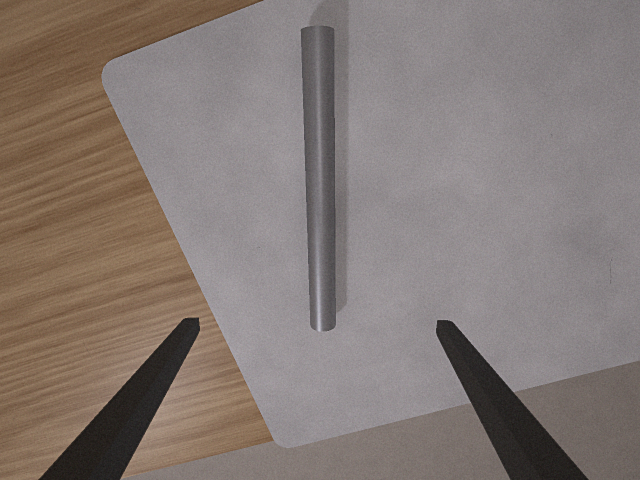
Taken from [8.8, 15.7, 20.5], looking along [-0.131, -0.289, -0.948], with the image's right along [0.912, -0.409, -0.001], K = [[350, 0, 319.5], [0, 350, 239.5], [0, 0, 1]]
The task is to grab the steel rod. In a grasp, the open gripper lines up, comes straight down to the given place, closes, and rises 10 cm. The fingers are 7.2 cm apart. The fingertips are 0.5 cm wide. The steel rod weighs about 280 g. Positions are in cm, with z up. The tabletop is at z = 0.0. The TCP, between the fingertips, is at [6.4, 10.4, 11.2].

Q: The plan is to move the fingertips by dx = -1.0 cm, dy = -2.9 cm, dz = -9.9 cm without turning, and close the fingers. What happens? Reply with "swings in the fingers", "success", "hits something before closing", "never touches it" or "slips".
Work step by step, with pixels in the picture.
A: Open fingertips: [263, 277] and [384, 279]
Their height above the table: 1.4 cm
Way in: clear.
The fingers overlap it by 0.3 cm from their tips.
They meet a corner or a slope.
That's too steep for friction to hold.
Answer: slips
